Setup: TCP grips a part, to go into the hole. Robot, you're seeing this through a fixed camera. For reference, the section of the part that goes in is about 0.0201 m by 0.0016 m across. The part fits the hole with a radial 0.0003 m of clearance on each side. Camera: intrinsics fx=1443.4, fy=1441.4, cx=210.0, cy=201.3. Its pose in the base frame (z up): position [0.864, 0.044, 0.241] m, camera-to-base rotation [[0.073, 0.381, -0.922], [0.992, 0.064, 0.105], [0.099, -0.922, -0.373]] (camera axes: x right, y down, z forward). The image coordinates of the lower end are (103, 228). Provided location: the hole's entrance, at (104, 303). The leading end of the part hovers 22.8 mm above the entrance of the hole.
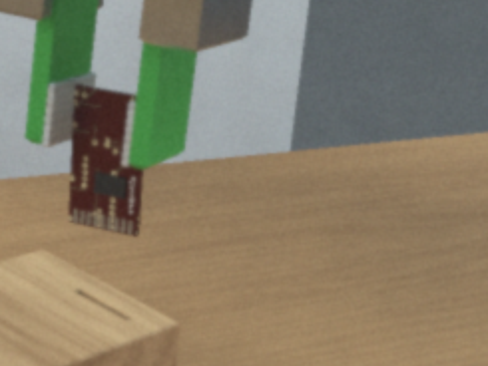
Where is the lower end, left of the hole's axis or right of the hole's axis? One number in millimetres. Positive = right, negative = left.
-2
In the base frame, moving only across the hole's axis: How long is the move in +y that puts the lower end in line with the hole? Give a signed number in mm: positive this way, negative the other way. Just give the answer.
+2
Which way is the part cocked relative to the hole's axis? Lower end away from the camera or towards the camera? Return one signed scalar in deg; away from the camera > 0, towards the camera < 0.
-4
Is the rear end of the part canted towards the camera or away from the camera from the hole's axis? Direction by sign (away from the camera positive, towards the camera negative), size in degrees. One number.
+4
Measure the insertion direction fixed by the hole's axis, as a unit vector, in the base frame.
[0.00, 0.00, -1.00]
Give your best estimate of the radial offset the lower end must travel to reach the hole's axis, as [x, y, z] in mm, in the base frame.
[-1.8, 1.8, 0.0]
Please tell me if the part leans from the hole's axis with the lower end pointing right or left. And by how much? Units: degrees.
1° right
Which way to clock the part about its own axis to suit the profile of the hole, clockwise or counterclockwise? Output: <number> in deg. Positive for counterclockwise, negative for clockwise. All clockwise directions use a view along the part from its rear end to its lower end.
-20
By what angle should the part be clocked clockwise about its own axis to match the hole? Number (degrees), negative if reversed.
+20
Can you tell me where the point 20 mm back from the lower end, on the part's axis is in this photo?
(107, 155)
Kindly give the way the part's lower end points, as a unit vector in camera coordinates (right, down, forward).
[-0.07, 0.95, 0.31]
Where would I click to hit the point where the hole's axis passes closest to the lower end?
(110, 226)
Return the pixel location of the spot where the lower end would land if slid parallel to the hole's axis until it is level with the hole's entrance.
(97, 306)
